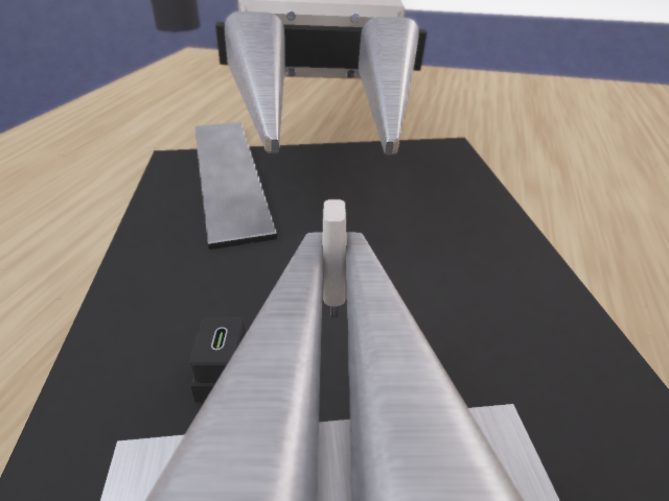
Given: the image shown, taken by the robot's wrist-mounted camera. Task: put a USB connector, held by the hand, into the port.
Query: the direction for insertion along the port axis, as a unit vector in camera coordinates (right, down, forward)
[0.00, 0.81, 0.59]
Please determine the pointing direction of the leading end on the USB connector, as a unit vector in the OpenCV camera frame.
[0.00, 0.81, 0.59]
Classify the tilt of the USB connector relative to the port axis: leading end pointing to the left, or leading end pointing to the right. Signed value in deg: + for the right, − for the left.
0
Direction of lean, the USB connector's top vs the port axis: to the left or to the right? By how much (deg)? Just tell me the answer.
0°
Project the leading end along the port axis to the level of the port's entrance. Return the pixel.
(334, 327)
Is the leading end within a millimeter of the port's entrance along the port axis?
no
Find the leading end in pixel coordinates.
(334, 309)
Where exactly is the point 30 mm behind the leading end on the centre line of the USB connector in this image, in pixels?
(334, 232)
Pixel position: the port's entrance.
(219, 338)
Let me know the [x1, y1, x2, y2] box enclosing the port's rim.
[212, 328, 225, 348]
